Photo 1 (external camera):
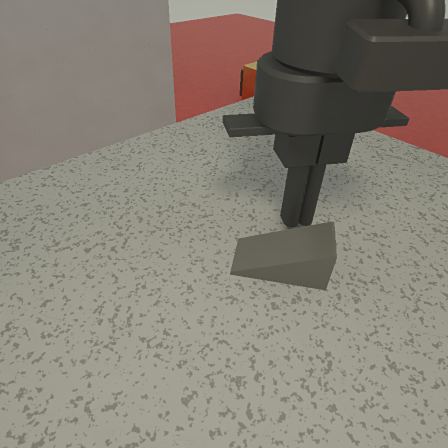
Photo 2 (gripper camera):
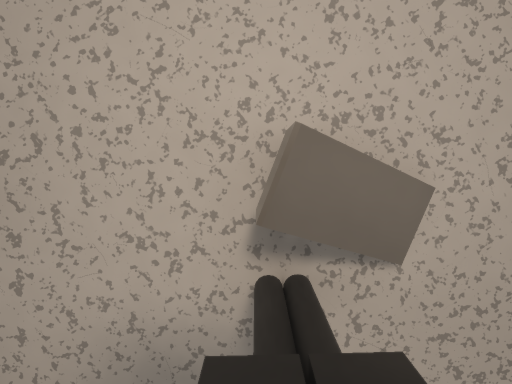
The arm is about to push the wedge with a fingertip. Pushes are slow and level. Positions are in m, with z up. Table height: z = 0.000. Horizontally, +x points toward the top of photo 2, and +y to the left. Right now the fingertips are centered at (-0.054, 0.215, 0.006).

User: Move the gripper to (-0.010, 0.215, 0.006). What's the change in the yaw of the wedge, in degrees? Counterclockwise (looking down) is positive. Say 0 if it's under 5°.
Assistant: -30

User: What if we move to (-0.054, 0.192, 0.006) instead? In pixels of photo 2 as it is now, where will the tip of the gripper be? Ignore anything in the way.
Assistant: (335, 296)

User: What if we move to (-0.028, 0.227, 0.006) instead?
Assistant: (253, 238)

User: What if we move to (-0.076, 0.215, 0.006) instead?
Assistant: (282, 344)
